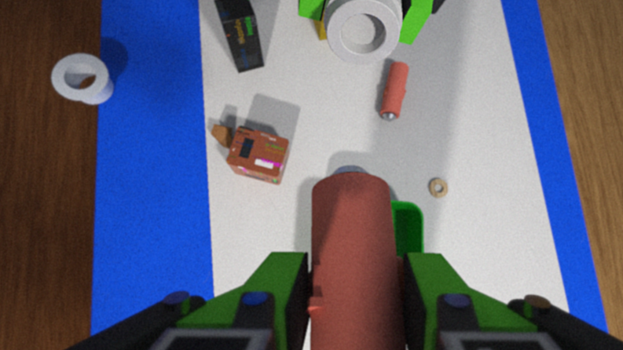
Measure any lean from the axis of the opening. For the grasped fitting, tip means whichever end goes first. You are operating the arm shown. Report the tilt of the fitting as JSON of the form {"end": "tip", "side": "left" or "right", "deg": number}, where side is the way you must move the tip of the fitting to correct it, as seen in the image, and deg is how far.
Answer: {"end": "tip", "side": "right", "deg": 3}
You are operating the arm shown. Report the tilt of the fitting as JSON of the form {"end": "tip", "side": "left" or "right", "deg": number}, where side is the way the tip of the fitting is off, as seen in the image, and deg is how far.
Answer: {"end": "tip", "side": "left", "deg": 3}
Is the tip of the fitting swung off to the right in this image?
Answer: No.
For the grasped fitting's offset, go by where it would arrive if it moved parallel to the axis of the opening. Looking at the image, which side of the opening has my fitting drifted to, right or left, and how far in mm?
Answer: Left, 5 mm
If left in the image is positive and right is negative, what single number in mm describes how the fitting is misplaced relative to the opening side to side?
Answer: +5 mm
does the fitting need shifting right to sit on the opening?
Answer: yes
